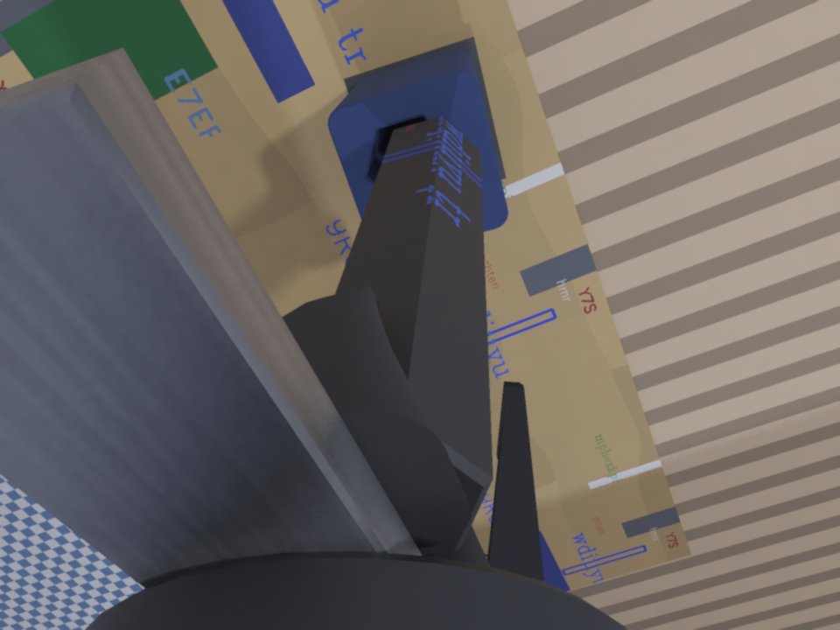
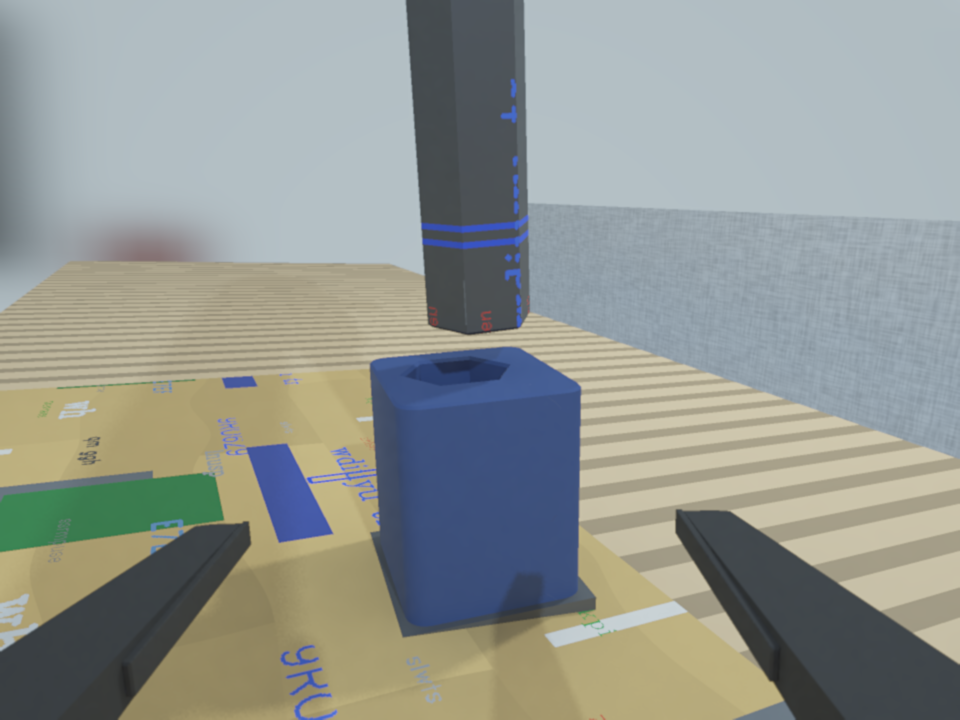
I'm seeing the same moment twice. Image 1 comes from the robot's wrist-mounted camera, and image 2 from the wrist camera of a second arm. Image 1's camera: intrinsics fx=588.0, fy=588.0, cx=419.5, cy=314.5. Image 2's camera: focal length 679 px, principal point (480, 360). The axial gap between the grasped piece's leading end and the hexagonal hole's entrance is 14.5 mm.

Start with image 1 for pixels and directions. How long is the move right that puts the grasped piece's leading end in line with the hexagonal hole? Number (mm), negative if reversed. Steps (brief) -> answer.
Tip at (431, 164), hexagonal hole at (410, 163)
Gap along the axis ≈ 14.5 mm
Pushed straight in, it lands at (432, 152)
Its miss has a component of 19.5 px right
Scale that way ≈ 2.8 px/mm
Offset = 19.5 / 2.8 = 7.0 mm
Final answer: -7.0
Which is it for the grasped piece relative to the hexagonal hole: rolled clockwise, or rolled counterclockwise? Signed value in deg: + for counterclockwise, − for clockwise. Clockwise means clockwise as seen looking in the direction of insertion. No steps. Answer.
0
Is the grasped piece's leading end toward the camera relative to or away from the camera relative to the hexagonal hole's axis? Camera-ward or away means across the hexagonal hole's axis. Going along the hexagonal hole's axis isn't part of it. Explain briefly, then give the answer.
Image 1: tip at (431, 164), hexagonal hole at (410, 163)
Image 2: tip at (480, 321), hexagonal hole at (456, 369)
Let g be the gap along the axis, d the offset away from image 1's camera, and s the offset to the right in image 1
s ≈ 7.0 mm
In image 1 it looks -1.5 mm out along the axis: 0.27 g + 0.96 d - 0.06 s = -1.5
In image 2 it looks 14.9 mm out along the axis: 0.97 g - 0.25 d - 0.05 s = 14.9
Solving: g = 14.4 mm, d = -5.2 mm
Final answer: Toward
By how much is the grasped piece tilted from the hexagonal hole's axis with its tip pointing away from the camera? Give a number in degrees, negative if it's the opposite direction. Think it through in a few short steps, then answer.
Tip at (431, 164)
50 mm back along its center line: (420, 230)
If it were straight, that would be at (424, 217)
The difference has a component of 14.3 px away from the camera
At about 3.59 px/mm, that's 14.3 / 3.59 = 4.0 mm
Its rear end leans asin(4.0 / 50) = 5° that way, so its tip points toward the camera
Final answer: -5
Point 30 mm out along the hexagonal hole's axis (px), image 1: (404, 190)
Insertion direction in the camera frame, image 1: [0.05, -0.50, 0.87]
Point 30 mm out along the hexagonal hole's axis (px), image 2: (453, 274)
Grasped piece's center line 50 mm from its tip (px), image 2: (472, 155)
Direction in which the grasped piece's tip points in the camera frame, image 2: [0.04, 0.95, 0.32]
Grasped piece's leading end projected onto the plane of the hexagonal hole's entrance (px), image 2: (481, 366)
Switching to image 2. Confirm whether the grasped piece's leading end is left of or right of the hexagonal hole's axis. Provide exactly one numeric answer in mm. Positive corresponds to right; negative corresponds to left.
+7.8
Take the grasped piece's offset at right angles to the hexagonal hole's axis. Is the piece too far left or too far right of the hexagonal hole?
right
